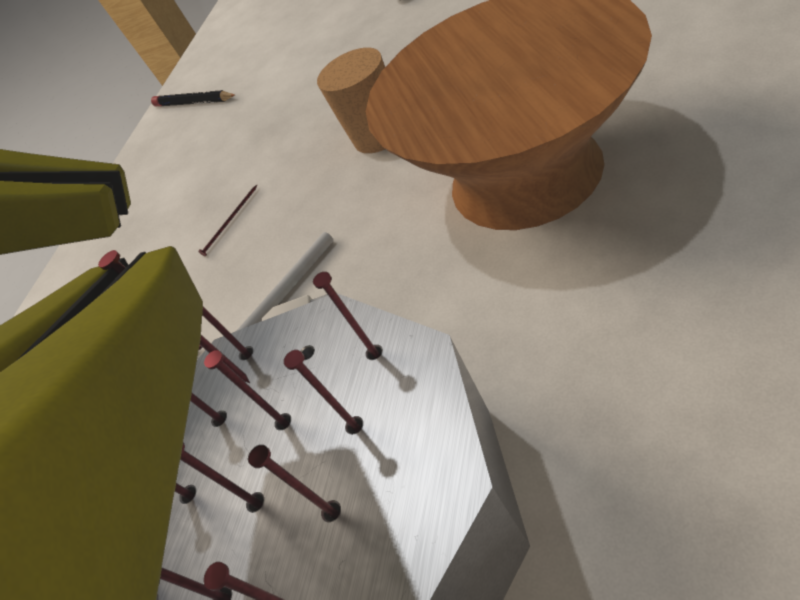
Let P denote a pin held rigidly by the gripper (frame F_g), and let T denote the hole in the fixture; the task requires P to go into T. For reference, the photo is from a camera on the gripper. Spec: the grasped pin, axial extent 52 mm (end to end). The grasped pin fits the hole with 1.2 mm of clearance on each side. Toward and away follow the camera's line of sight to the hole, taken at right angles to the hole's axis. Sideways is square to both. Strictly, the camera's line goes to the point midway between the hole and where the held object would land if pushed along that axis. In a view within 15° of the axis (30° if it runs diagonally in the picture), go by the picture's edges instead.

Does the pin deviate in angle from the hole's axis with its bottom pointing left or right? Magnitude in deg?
Right, 1°
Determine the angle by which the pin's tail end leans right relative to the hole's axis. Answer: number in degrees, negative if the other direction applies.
-1
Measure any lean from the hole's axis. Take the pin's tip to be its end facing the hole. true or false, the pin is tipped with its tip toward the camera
true
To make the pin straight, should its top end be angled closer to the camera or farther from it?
It should be angled closer to the camera.
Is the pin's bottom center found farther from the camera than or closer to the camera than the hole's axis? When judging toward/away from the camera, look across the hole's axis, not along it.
Closer
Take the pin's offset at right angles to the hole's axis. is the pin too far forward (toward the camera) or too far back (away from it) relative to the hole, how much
too far forward, 7.0 mm
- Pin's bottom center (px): (249, 382)
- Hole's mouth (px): (306, 352)
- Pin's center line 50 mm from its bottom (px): (113, 263)
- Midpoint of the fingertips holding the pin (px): (149, 284)
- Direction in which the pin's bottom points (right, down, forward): [0.40, 0.60, 0.69]
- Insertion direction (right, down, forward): [0.35, 0.59, 0.73]
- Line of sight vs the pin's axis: 50°
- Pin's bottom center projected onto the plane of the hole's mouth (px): (275, 406)
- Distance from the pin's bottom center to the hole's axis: 18.6 mm
